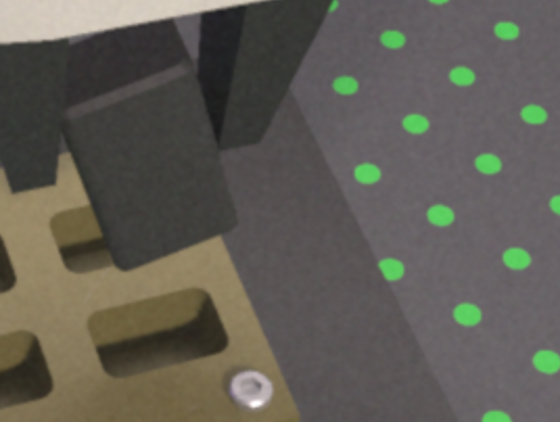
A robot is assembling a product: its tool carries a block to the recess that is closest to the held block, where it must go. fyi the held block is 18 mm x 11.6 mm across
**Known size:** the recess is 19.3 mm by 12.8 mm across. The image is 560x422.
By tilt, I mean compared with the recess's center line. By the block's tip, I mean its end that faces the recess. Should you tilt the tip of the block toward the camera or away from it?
toward

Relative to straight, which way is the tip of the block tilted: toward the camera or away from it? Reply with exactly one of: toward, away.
away

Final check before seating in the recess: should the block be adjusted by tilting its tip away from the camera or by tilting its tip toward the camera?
It should be adjusted by tilting its tip 5.0° toward the camera.

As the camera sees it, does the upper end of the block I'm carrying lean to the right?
No

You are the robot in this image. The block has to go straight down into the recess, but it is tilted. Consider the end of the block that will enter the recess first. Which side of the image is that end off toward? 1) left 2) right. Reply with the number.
2

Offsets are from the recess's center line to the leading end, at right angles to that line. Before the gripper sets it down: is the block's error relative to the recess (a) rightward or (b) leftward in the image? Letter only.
a

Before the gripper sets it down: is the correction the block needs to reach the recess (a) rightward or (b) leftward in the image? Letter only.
b

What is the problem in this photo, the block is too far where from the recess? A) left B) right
B
